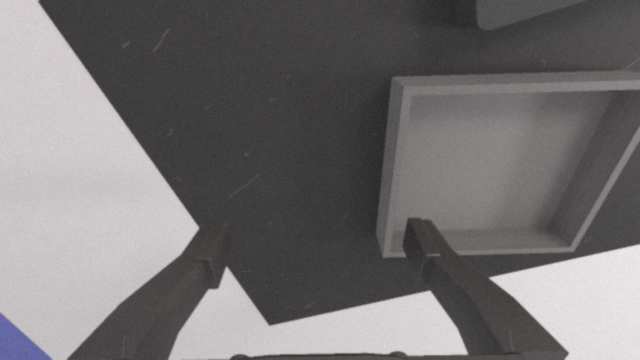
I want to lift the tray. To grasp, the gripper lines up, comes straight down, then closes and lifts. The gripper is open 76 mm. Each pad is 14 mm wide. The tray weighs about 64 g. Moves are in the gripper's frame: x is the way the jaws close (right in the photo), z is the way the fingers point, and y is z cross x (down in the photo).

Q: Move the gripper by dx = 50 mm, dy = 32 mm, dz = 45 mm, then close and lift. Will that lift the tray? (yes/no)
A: yes

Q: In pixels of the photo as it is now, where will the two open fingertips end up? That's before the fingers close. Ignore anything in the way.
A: [335, 224] and [455, 222]

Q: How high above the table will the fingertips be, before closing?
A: 10 mm
